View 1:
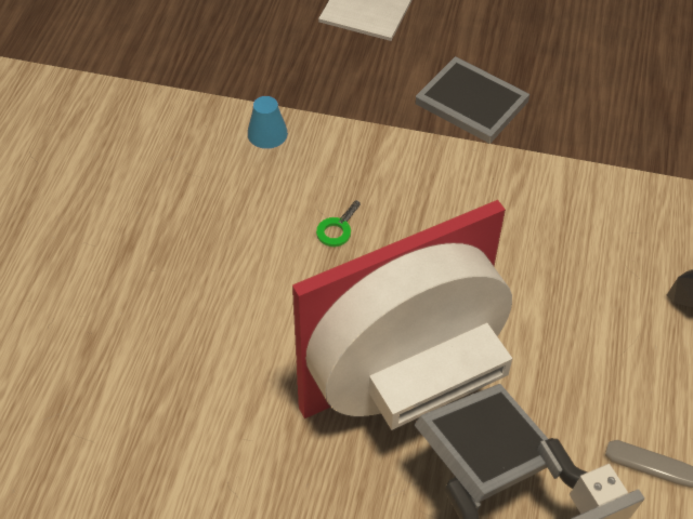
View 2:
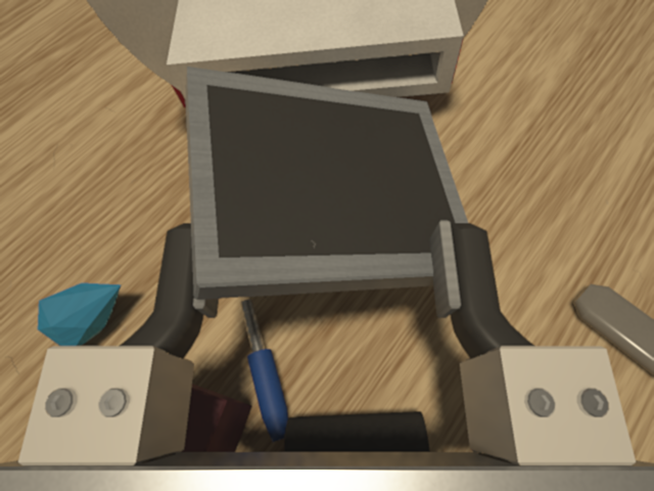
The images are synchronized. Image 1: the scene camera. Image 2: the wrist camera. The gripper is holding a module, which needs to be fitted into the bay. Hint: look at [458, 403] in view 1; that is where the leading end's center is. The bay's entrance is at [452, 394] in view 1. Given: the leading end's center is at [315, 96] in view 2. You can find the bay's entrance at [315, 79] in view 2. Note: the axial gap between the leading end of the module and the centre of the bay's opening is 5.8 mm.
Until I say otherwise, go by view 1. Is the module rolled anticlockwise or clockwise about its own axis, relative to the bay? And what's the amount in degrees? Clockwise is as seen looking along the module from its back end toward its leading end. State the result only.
clockwise, 25°
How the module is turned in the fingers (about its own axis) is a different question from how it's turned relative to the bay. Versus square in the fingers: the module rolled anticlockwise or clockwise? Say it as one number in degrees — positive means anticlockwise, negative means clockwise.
-20
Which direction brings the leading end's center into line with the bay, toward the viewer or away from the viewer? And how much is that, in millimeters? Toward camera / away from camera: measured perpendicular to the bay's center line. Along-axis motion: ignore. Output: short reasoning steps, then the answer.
View 1: leading end at [458, 403], bay at [452, 394]
View 2: leading end at [315, 96], bay at [315, 79]
Let g be the gap along the axis, d the offset away from view 1's camera, and s the offset to the right in view 1
s ≈ 0.0 mm
In view 1 it looks 5.4 mm out along the axis: 0.92 g + 0.39 d = 5.4
In view 2 it looks -0.1 mm across the axis (right is positive): 0.42 d + 0.91 s = -0.1
Solving: g = 6.0 mm, d = -0.2 mm
Answer: away, 0.2 mm
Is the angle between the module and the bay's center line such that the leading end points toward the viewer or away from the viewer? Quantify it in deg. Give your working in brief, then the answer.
Leading end at [458, 403]
30 mm back along its center line: [495, 447]
If it were straight, that would be at [489, 450]
The difference has a component of 1.7 px away from the viewer
At about 0.68 px/mm, that's 1.7 / 0.68 = 2.5 mm
Its back end leans asin(2.5 / 30) = 5° that way, so its leading end points toward the viewer
Answer: toward, 5°
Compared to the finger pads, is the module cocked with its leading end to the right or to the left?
left
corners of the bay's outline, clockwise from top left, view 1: [400, 414], [504, 366], [502, 374], [399, 422]
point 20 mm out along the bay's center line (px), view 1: [472, 425]
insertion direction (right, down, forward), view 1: [-0.46, -0.72, 0.52]
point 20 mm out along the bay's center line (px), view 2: [317, 141]
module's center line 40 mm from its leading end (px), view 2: [345, 241]
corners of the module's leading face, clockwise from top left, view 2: [189, 66], [423, 101], [411, 118], [187, 90]
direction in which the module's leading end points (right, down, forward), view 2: [-0.17, -0.91, 0.39]
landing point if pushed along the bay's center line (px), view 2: [315, 79]
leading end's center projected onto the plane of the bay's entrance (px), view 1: [452, 394]
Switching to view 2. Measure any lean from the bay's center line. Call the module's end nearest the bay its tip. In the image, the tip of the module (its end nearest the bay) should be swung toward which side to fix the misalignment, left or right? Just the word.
right
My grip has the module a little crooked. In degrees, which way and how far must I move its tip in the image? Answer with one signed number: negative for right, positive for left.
-8°
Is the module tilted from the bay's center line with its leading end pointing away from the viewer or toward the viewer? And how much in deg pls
toward, 2°
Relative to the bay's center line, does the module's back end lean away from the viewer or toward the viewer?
away
